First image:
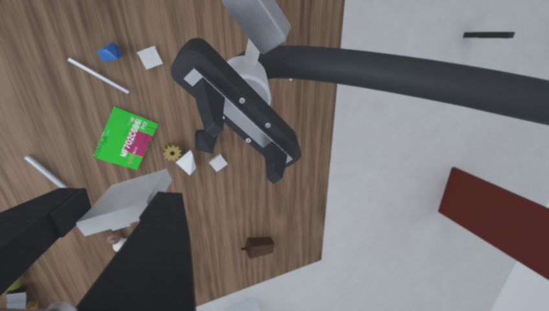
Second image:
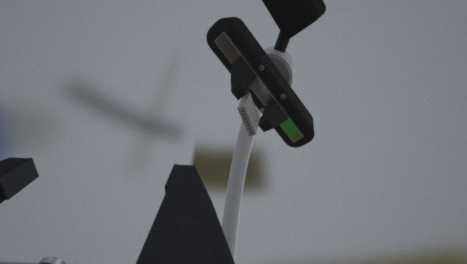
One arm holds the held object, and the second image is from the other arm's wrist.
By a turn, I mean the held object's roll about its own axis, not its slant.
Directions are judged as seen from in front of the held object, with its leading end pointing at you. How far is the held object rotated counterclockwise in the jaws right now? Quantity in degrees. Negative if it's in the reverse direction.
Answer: -19
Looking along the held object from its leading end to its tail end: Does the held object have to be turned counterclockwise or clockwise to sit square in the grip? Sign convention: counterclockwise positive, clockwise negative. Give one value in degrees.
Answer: 19
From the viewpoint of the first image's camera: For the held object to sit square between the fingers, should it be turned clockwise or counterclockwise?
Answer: clockwise
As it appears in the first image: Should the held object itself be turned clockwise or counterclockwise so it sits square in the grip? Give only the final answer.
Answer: clockwise
